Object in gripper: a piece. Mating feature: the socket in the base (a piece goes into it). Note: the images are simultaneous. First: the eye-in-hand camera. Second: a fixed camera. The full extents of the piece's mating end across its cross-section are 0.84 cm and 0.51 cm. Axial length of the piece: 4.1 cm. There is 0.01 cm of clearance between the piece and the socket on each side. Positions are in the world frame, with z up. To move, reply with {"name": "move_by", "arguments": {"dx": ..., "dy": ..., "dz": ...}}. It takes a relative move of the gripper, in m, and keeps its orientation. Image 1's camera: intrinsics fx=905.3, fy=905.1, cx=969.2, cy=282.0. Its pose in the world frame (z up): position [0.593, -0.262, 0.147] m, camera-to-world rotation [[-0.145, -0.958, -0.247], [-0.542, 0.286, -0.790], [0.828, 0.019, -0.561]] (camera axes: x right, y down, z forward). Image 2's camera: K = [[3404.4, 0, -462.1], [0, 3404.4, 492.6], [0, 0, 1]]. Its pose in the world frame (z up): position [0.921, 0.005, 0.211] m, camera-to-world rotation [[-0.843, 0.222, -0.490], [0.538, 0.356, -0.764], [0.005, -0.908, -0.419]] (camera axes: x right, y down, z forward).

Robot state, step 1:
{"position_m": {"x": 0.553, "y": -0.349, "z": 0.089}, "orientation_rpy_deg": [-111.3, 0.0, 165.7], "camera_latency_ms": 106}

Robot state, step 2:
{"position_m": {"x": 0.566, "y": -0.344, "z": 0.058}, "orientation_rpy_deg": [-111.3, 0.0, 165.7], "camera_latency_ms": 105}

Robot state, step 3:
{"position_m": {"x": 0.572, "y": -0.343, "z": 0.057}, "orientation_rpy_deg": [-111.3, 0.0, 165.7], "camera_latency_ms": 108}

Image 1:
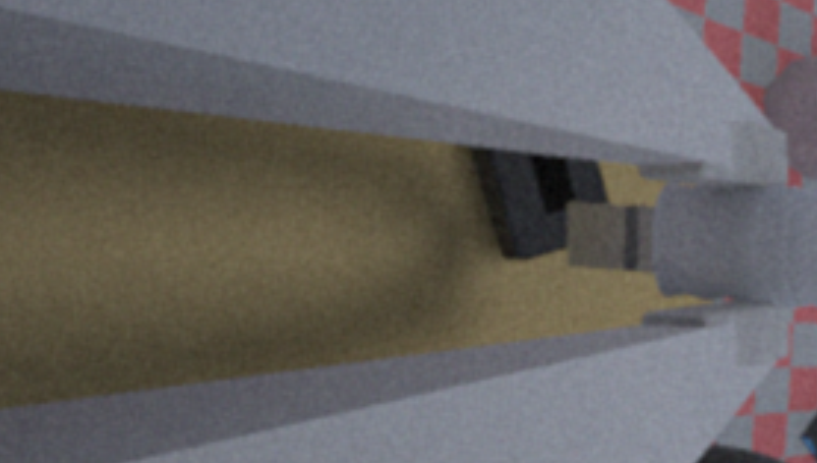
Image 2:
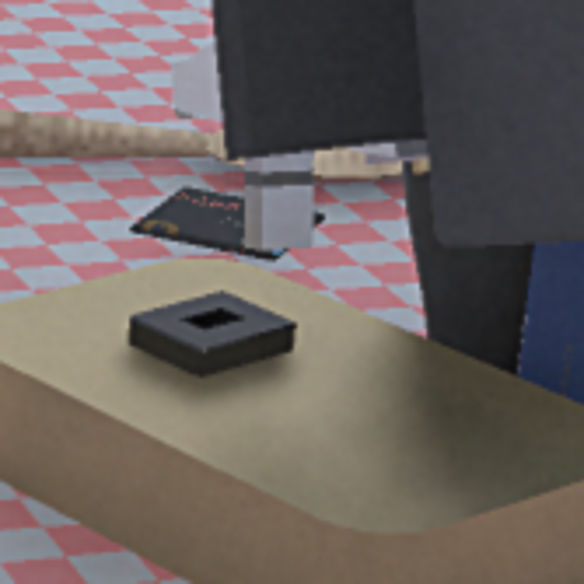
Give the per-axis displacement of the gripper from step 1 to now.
{"x": 0.019, "y": 0.006, "z": -0.032}

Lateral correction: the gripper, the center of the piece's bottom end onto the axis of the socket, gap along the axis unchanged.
{"name": "move_by", "arguments": {"dx": 0.007, "dy": -0.005, "dz": 0.000}}

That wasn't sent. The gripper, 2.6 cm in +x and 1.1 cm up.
{"name": "move_by", "arguments": {"dx": 0.026, "dy": 0.000, "dz": 0.011}}
